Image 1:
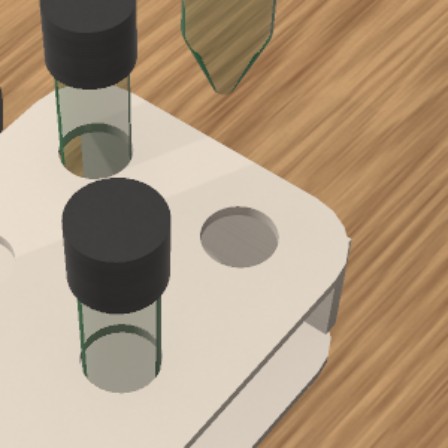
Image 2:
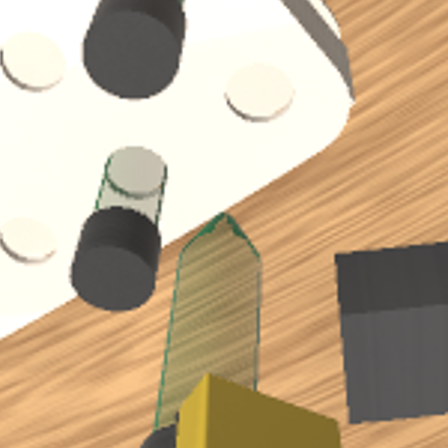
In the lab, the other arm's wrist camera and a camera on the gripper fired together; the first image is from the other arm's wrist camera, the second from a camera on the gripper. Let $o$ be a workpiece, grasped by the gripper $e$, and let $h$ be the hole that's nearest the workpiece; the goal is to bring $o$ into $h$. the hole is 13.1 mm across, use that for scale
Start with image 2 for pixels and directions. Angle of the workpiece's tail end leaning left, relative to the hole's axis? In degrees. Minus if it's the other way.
1
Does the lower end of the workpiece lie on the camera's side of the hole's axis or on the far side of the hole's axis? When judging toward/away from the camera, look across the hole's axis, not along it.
Far side
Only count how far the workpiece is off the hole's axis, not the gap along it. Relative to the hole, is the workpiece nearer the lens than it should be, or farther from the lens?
Farther
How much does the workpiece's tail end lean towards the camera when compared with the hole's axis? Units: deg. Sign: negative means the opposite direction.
-1
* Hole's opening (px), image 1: [239, 236]
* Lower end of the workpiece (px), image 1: [223, 86]
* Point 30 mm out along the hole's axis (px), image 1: [250, 107]
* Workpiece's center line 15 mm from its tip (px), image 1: [228, 5]
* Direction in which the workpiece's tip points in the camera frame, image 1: [0.04, 0.52, 0.86]
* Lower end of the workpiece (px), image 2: [224, 220]
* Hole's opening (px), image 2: [259, 93]
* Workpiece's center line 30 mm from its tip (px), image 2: [211, 353]
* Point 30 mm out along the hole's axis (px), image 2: [256, 181]
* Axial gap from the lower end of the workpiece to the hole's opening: 3.76 cm
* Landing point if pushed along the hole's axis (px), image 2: [233, 103]
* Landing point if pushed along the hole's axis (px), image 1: [214, 253]
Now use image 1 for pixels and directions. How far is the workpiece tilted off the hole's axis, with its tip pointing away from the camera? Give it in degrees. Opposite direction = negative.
1
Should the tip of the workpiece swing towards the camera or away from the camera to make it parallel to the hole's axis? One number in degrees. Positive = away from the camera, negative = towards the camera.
-1
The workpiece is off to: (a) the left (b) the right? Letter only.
a
